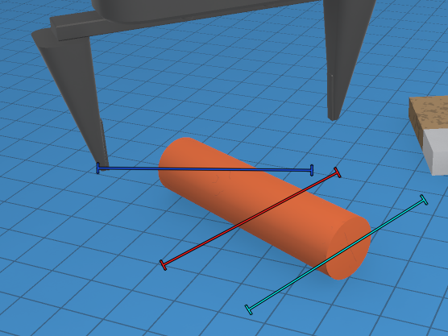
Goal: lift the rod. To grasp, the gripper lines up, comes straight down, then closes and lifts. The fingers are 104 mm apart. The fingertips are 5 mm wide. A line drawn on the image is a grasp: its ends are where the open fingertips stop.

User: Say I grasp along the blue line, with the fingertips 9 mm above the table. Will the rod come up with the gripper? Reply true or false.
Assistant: false
